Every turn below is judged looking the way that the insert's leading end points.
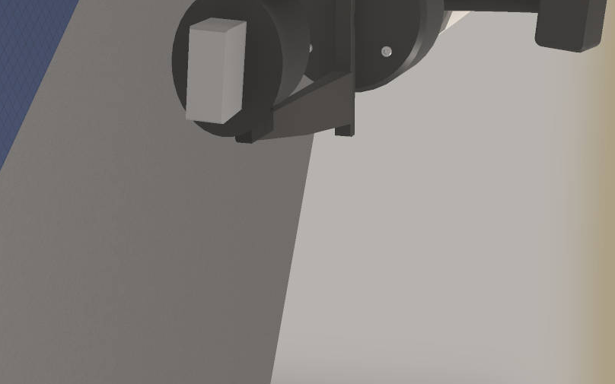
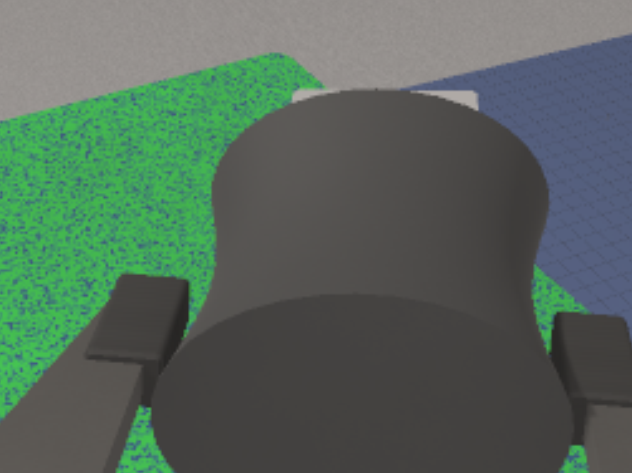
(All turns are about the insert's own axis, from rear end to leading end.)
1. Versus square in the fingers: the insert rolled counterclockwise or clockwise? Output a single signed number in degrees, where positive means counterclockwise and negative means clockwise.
5.0
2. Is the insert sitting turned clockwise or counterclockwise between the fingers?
Counterclockwise
